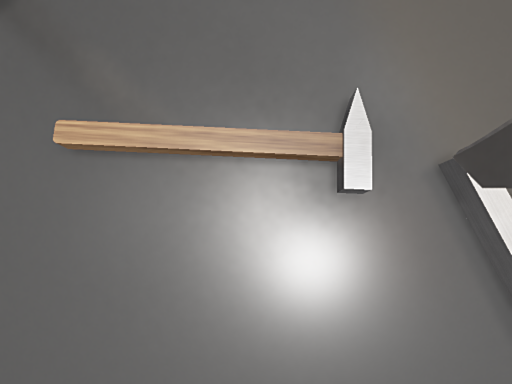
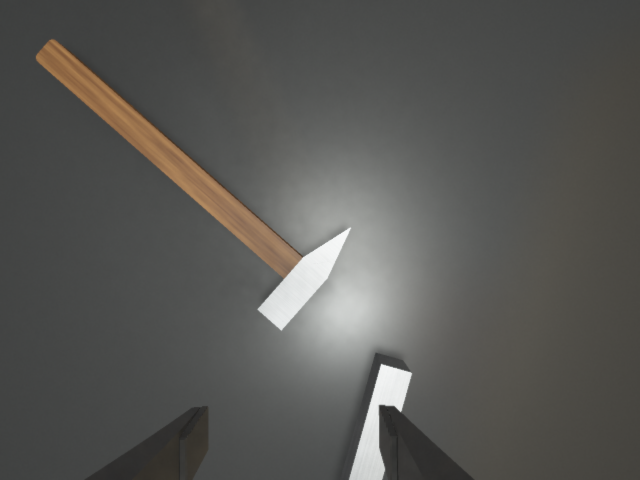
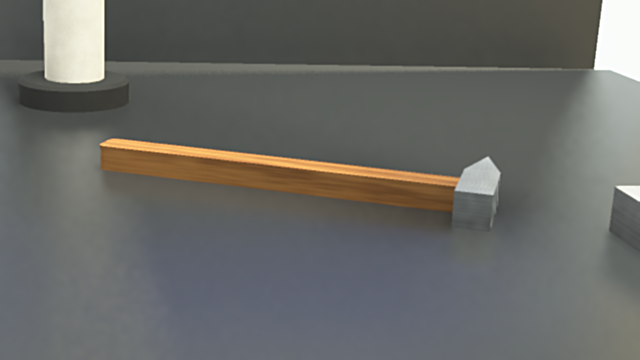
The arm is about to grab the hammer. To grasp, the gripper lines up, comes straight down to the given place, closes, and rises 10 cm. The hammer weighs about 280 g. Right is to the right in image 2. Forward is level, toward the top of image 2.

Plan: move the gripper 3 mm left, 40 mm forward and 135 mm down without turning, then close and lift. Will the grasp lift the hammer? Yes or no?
Yes

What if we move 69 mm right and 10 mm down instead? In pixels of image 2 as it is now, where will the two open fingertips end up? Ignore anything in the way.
(398, 413) and (555, 412)

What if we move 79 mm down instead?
(250, 357) and (356, 356)
